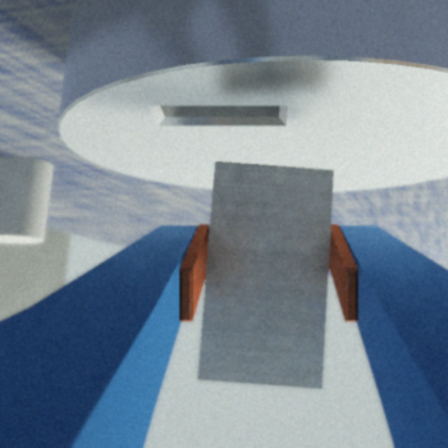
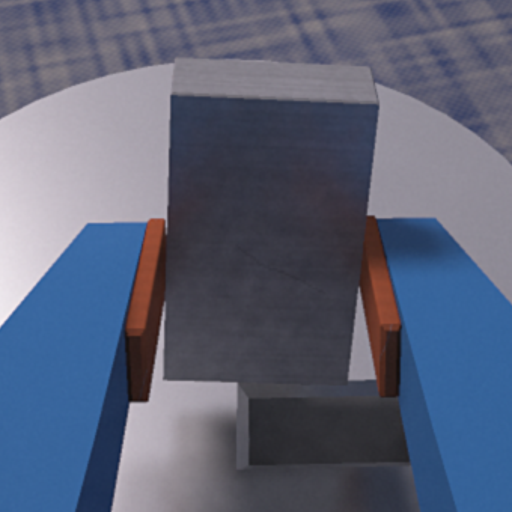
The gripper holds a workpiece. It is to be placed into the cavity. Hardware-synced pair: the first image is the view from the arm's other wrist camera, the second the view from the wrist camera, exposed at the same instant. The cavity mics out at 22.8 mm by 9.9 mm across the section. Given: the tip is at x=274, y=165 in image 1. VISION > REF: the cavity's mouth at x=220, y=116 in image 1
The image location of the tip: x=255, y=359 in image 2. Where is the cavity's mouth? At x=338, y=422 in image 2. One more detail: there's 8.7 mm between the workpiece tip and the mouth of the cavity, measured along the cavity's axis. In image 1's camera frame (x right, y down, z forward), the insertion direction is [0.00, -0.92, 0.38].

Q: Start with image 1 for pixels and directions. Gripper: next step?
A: Swing the workpiece's back end 3° to the right and 14° toward the viewer, pivoting on its tip. Shift the workpiece 10.5 mm to the left and 2.9 mm toward the viewer. Then slide it straight in.
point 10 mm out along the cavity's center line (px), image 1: x=218, y=167
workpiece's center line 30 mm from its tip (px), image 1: x=263, y=329
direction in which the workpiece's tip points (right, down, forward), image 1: [0.07, -0.99, 0.15]
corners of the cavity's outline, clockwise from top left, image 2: x=248, y=391, x=424, y=387, x=433, y=454, x=248, y=458
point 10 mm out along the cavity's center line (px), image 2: x=341, y=373
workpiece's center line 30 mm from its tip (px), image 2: x=270, y=145
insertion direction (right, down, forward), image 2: [-0.01, 0.76, 0.65]
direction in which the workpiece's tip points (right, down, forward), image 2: [-0.07, 0.89, 0.45]
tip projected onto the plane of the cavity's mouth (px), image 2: x=256, y=402
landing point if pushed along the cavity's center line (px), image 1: x=274, y=121

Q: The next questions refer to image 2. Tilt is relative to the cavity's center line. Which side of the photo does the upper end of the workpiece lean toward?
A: The right.

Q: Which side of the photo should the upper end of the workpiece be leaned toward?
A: The left.
